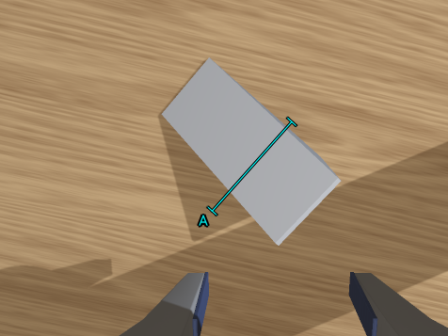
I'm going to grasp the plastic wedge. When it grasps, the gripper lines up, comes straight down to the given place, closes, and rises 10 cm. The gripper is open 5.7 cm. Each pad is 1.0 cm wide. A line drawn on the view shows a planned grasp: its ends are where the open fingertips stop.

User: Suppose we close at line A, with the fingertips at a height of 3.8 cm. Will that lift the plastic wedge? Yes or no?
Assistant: No
